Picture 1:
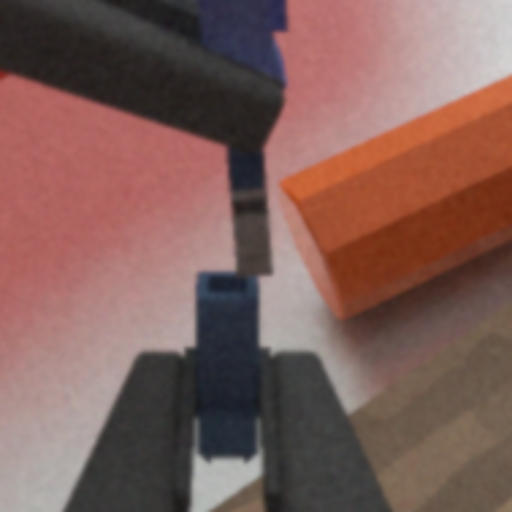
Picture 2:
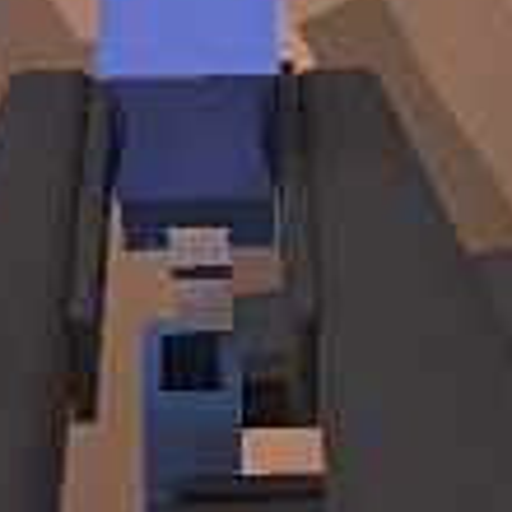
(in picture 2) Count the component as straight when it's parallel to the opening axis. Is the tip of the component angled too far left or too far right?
Too far right
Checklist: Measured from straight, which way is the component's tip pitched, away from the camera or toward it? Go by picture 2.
The tip is pitched 4° away from the camera.
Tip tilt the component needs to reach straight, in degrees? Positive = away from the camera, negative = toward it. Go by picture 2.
-4°
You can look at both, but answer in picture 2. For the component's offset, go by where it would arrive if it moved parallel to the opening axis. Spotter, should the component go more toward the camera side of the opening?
Yes
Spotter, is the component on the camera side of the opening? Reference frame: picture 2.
No
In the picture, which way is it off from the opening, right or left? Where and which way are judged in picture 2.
right
